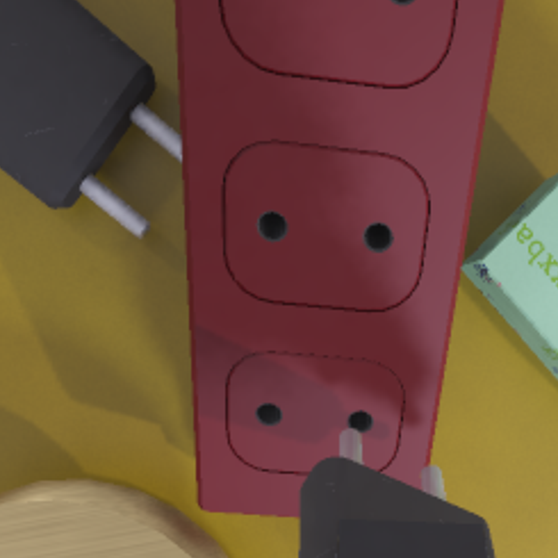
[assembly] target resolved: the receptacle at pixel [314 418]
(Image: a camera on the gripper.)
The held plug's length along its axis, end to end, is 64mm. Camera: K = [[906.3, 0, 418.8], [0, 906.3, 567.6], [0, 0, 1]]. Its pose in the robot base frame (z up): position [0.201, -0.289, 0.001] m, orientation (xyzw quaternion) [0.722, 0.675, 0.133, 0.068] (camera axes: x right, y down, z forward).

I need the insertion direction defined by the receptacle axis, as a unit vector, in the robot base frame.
[-0.43, 0.06, -0.90]

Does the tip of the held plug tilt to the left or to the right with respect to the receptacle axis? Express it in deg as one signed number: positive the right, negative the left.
-2

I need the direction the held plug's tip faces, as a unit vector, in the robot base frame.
[-0.45, 0.03, -0.89]

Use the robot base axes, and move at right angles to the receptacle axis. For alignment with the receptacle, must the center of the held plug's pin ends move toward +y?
no

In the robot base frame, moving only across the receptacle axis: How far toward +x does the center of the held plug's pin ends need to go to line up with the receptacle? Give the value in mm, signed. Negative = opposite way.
-3

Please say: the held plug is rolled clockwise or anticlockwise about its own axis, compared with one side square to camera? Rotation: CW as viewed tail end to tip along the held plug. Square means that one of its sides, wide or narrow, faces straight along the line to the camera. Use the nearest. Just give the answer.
clockwise

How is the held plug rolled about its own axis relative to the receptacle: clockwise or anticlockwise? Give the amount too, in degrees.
24 degrees clockwise

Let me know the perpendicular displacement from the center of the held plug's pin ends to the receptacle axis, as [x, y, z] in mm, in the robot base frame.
[-2.8, -15.6, 0.3]

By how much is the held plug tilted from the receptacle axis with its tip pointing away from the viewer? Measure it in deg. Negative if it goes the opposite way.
-1

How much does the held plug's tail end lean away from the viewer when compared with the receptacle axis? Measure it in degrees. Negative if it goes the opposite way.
1

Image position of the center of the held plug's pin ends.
x=391, y=454

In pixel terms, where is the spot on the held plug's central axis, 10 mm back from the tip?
x=394, y=484

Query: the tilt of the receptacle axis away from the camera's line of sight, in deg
33

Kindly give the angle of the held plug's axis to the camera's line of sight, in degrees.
36

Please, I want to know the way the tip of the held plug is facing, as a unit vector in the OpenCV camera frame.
[-0.08, -0.68, 0.73]

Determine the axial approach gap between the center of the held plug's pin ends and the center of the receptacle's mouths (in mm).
10

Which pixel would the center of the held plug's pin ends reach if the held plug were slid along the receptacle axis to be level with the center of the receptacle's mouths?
x=389, y=426

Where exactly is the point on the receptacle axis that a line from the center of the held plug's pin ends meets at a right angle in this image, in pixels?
x=313, y=446
